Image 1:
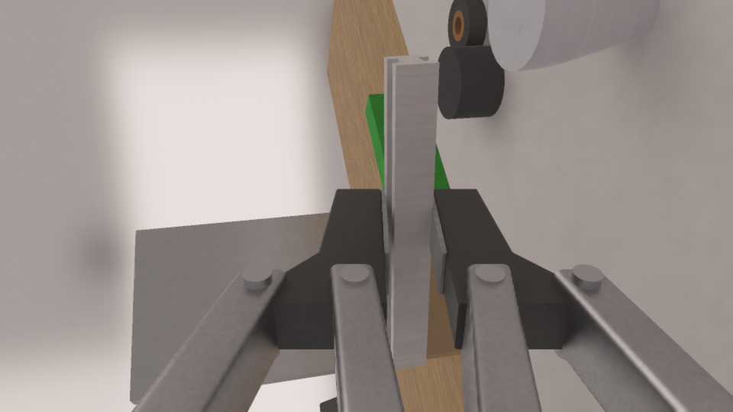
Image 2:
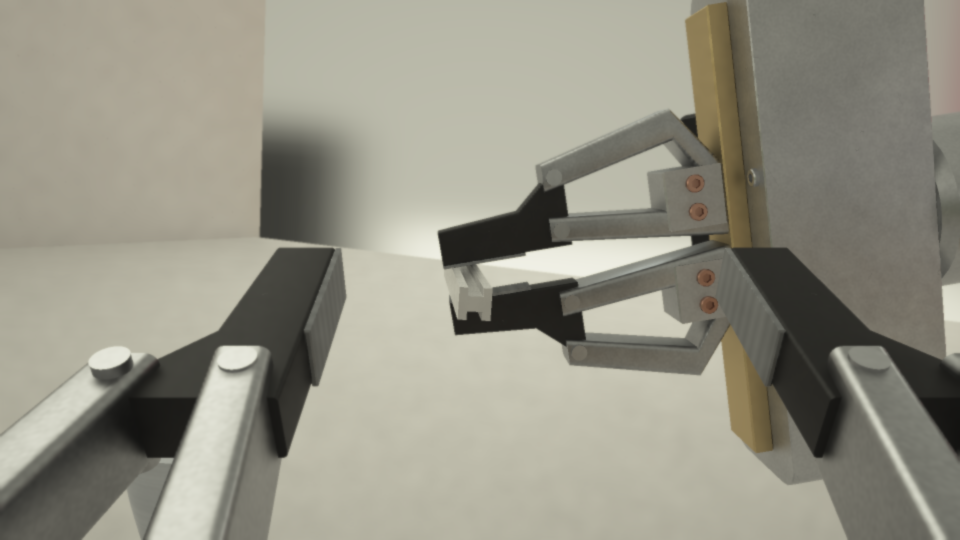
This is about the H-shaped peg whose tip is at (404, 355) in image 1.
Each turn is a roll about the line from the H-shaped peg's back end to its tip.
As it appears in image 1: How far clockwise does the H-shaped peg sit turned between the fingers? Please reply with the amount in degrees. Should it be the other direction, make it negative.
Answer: -12.9
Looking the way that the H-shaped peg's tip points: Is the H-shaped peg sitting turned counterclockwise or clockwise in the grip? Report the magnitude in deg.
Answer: 12.9 degrees counterclockwise
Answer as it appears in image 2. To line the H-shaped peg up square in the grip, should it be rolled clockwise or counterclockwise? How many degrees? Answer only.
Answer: 12.9 degrees counterclockwise
